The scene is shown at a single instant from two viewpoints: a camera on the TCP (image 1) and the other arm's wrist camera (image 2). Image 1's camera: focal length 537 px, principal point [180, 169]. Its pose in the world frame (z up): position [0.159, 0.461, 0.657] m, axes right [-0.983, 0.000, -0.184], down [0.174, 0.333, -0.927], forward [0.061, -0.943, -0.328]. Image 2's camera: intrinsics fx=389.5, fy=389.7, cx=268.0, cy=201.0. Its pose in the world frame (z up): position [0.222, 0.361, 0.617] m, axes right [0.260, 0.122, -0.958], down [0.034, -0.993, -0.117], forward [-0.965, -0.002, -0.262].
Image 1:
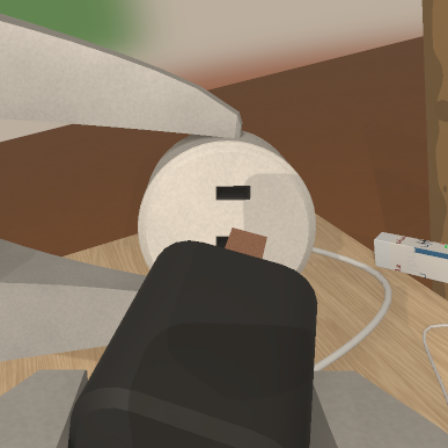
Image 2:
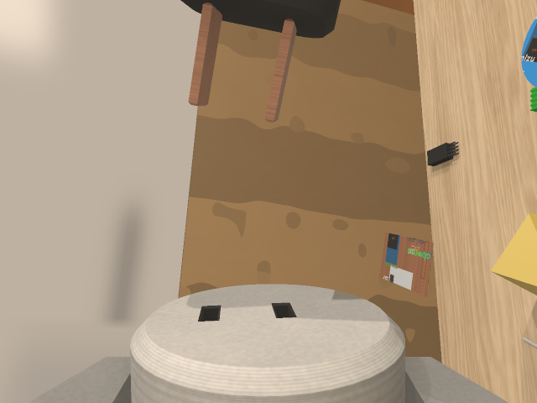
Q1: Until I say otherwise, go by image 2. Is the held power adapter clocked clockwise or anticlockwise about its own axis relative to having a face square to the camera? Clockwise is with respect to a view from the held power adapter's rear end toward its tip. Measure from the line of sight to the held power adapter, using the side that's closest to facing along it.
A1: clockwise

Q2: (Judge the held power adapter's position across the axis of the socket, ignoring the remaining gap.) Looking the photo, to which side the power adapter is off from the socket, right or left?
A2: Left

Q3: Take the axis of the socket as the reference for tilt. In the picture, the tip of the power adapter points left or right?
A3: left

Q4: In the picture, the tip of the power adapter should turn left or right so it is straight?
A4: right

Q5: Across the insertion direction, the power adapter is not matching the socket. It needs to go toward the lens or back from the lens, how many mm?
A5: Back from the lens, 0.8 mm.

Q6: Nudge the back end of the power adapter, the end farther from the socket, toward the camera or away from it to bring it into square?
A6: Away from it

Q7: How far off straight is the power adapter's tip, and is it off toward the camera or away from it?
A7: 13.8°, away from the camera

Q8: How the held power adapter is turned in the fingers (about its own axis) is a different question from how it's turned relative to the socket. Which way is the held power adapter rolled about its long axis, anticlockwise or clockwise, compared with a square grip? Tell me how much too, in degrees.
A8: clockwise, 10.0°

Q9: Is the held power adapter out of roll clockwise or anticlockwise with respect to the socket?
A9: clockwise
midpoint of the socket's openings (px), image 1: [233, 218]
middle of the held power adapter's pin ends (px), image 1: [241, 264]
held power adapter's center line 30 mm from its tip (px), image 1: [206, 386]
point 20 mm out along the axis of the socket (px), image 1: [239, 246]
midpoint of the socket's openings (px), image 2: [247, 311]
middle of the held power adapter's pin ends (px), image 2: [234, 113]
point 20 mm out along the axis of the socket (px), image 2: [245, 196]
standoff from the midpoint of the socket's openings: 33.9 mm
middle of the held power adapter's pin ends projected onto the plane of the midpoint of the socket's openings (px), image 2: [237, 313]
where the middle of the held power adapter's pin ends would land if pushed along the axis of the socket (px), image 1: [229, 211]
